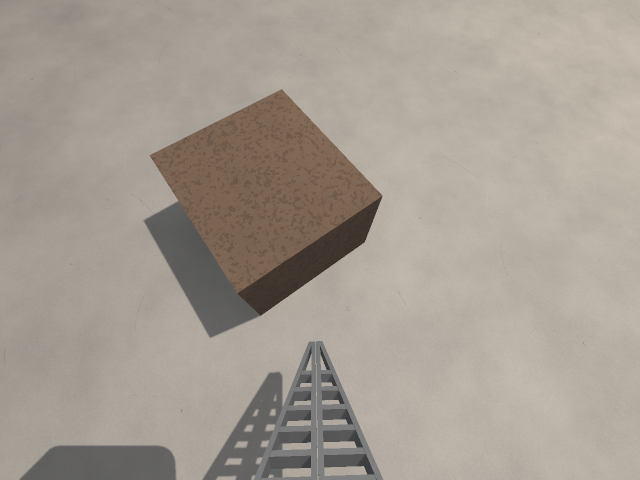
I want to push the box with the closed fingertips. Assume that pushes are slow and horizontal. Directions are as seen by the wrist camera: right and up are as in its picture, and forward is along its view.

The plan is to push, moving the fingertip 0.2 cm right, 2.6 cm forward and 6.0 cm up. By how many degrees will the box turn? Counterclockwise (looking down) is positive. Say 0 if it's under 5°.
19

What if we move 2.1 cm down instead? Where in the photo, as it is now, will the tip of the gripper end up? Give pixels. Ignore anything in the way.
(315, 399)

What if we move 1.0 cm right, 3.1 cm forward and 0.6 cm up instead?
(337, 310)

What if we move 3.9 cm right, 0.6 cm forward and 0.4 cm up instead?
(410, 329)

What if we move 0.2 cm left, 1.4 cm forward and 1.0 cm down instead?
(311, 356)

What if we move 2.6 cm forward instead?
(316, 326)

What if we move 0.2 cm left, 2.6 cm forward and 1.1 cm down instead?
(312, 349)
